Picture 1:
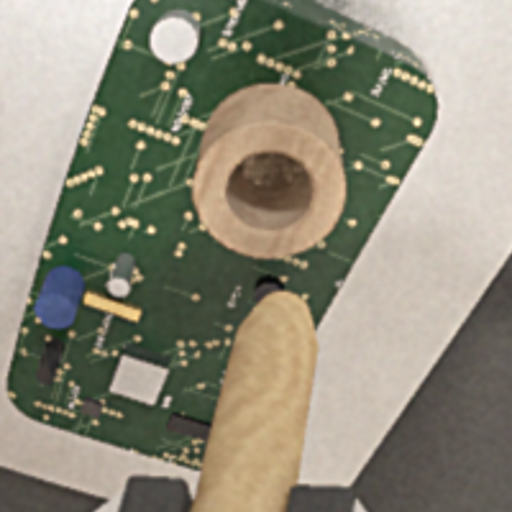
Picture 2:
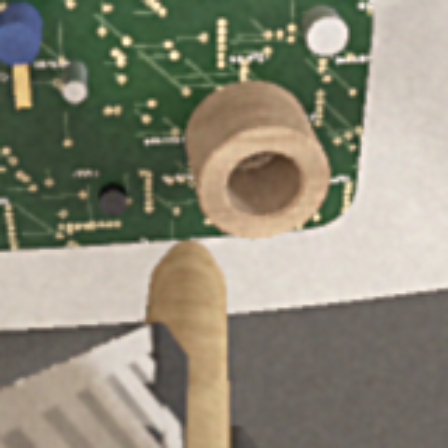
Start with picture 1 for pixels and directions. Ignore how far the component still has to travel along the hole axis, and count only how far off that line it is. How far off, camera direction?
15 mm too far from the camera.
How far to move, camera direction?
15 mm toward the camera.
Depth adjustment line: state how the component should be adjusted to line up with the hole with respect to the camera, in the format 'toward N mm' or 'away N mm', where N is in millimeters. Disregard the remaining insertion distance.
toward 15 mm
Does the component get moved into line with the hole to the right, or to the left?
left
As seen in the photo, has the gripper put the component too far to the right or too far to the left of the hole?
It has put it too far to the right.
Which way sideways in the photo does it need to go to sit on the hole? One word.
left
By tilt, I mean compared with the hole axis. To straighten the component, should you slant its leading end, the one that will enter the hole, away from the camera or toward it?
away
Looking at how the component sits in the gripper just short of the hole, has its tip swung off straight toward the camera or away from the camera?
Its tip has swung 6° toward the camera.
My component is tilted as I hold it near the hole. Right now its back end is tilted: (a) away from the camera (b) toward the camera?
a
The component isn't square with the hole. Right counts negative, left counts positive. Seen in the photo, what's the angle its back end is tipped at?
9°
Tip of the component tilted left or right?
Right
